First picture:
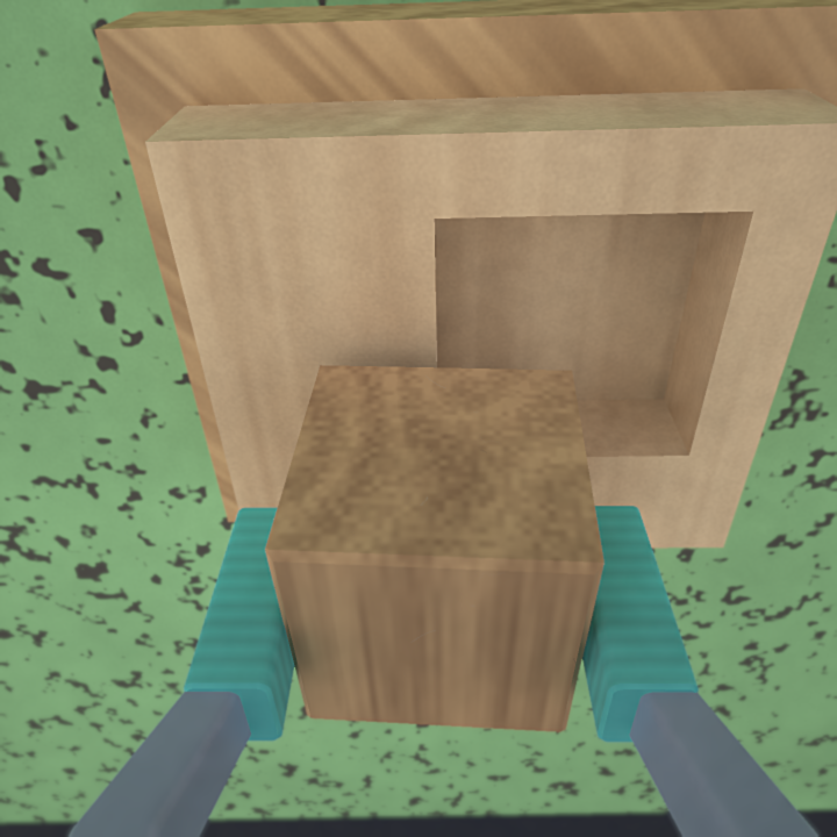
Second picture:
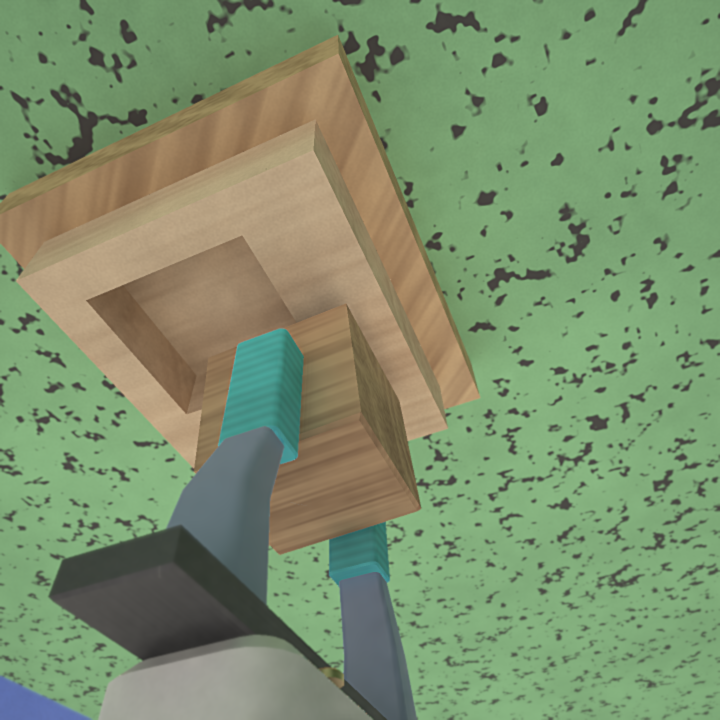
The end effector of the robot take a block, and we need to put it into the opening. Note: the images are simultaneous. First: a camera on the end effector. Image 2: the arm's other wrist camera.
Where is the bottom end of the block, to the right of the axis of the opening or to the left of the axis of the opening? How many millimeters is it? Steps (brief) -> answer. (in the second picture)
Leading end at (308, 378), opening at (211, 335)
Gap along the axis ≈ 4.0 mm
Pushed straight in, it lands at (309, 368)
Its miss has a component of 101.9 px to the right
Scale that way ≈ 3.6 px/mm
Offset = 101.9 / 3.6 = 28.3 mm
Answer: Right, 28.3 mm
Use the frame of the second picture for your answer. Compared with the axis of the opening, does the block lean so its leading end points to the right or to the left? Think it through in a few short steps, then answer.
Leading end at (308, 378)
30 mm back along its center line: (313, 461)
If it were straight, that would be at (305, 459)
The difference has a component of 8.7 px to the right
At about 4.04 px/mm, that's 8.7 / 4.04 = 2.2 mm
Its rear end leans asin(2.2 / 30) = 4° that way, so its leading end points to the left
Answer: Left
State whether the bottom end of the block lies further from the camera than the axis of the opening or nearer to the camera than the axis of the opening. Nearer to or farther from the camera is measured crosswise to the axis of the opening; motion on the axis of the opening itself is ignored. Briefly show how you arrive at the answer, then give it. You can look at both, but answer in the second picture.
The second picture: leading end at (308, 378), opening at (211, 335)
The first picture: leading end at (444, 455), opening at (576, 350)
Let g be the gap along the axis, d the offset away from the second picture's camera, and s the offset to the right in the second picture
s ≈ 28.3 mm
In the second picture it looks 5.1 mm out along the axis: 0.63 g + 0.77 d - 0.1 s = 5.1
In the first picture it looks 10.9 mm out along the axis: 0.55 g - 0.69 d + 0.48 s = 10.9
Solving: g = 4.0 mm, d = 7.1 mm
Answer: Further
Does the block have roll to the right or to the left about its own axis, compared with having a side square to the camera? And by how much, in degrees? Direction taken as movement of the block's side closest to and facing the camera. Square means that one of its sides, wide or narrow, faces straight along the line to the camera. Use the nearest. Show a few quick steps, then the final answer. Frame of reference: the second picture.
Across its leading end, its midline runs from (249, 400) to (371, 354)
Square to the camera, that would run from (240, 381) to (375, 374)
So it's rolled about 23° to the left
Answer: Left, 23°
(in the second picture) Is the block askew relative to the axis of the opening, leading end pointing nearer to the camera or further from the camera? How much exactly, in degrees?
Nearer, 1°
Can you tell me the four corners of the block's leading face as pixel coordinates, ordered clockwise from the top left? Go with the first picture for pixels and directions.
(327, 366), (564, 371), (543, 530), (348, 523)
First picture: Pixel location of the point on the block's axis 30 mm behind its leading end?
(436, 595)
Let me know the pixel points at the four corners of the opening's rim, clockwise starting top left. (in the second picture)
(85, 300), (242, 235), (324, 366), (186, 414)
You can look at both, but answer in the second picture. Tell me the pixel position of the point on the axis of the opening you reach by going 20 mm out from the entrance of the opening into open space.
(198, 384)
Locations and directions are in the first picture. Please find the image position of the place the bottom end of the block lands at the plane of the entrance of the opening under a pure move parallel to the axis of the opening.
(444, 441)
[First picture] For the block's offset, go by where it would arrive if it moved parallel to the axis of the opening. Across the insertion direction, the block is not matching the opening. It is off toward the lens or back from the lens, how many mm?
Back from the lens, 15.3 mm.
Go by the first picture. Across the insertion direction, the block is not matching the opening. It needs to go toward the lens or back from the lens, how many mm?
Toward the lens, 15.3 mm.
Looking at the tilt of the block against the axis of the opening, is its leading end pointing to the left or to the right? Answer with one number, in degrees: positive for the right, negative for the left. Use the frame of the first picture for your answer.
4
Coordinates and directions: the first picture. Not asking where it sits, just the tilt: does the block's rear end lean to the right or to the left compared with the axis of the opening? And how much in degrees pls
Left, 4°
